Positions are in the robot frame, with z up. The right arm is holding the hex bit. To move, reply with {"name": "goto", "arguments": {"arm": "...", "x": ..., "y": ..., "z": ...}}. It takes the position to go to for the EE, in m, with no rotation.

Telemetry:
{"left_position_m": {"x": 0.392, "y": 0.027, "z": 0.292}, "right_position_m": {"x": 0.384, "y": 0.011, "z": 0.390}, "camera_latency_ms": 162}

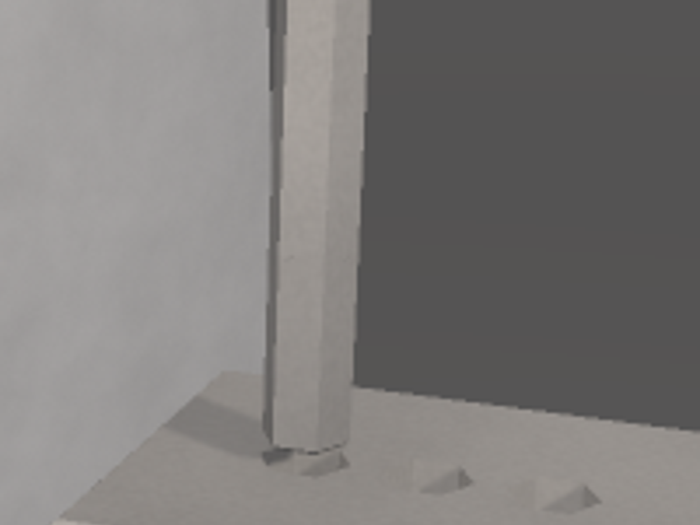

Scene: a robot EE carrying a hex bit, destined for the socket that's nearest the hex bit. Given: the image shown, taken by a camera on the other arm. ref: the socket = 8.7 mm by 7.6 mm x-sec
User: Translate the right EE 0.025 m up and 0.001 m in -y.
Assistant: {"name": "goto", "arguments": {"arm": "right", "x": 0.384, "y": 0.010, "z": 0.415}}
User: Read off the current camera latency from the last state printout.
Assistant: 162 ms
